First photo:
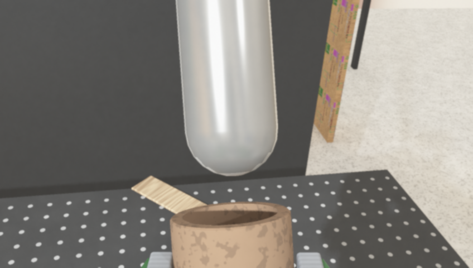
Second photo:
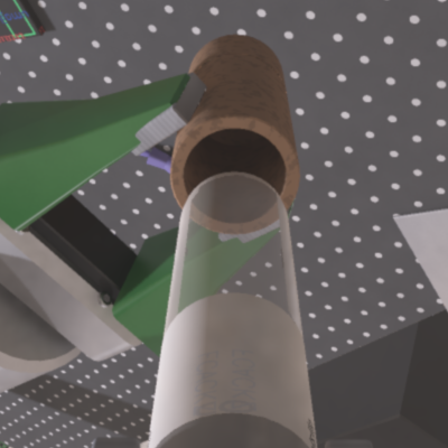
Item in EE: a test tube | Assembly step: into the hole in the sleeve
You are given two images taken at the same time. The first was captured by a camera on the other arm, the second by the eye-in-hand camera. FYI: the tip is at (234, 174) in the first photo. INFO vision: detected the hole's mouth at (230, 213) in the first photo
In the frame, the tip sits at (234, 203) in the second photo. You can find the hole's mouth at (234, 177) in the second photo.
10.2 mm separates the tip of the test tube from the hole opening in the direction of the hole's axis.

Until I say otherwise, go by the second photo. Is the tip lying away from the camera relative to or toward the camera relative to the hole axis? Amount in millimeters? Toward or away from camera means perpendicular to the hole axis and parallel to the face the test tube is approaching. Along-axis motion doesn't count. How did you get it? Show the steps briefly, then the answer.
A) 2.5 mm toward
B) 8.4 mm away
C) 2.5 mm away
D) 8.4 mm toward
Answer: The second photo: tip at (234, 203), hole at (234, 177)
The first photo: tip at (234, 174), hole at (230, 213)
Let g be the gap along the axis, d the offset away from the second photo's camera, and s the offset to the right in the second photo
s ≈ 0.0 mm
In the second photo it looks 6.2 mm out along the axis: 0.38 g + 0.92 d = 6.2
In the first photo it looks 9.6 mm out along the axis: 0.98 g - 0.14 d + 0.15 s = 9.6
Solving: g = 10.2 mm, d = 2.5 mm
Answer: C
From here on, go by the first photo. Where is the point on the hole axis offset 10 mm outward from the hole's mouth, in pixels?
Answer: (227, 175)
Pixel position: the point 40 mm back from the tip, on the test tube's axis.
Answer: (223, 18)
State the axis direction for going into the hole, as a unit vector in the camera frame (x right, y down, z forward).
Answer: [0.07, 1.00, 0.02]
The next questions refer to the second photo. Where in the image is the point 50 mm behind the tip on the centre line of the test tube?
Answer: (233, 319)
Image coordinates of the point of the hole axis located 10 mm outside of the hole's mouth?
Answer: (234, 193)
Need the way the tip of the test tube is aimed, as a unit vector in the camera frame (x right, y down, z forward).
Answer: [0.00, -0.40, 0.92]
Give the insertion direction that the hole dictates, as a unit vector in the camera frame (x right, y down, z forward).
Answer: [0.00, -0.40, 0.91]
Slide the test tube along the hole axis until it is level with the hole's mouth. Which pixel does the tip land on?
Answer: (234, 186)
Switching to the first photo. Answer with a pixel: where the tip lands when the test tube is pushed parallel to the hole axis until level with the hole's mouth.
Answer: (237, 214)
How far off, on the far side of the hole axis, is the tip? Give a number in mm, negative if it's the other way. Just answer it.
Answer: -1.7
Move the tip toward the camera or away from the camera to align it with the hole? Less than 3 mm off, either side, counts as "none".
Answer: none
